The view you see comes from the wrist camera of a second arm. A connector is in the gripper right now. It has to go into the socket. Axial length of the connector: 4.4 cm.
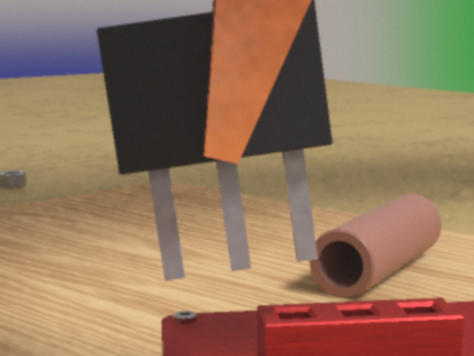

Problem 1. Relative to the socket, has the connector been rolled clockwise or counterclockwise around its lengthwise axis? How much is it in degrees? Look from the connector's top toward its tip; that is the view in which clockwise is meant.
4° clockwise
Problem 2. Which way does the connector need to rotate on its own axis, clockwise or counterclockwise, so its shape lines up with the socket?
counterclockwise
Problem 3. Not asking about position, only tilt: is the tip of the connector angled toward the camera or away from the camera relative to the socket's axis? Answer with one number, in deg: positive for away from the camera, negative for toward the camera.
-8
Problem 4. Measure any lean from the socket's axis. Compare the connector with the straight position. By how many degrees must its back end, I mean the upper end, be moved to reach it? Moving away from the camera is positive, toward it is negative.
-8°
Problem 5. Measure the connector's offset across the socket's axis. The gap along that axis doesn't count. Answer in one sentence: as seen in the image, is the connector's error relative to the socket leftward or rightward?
Its error is leftward.
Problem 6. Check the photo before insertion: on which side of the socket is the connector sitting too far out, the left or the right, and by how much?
The left, 21.5 mm
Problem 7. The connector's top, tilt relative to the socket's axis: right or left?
left
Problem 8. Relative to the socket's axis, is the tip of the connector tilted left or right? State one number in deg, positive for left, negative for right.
-8
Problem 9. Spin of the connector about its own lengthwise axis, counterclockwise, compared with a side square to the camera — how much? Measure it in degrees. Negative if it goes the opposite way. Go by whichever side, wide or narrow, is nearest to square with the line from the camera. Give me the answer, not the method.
1
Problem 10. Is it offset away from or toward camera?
Toward
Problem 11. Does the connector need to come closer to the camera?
No.
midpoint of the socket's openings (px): (357, 310)
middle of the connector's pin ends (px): (241, 268)
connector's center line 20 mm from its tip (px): (225, 157)
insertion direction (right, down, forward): [0.01, 0.96, 0.28]
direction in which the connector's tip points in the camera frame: [0.14, 0.98, 0.14]
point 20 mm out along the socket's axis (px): (360, 205)
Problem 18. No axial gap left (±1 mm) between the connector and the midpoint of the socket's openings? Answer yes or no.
no
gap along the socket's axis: 9.6 mm
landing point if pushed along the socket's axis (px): (241, 319)
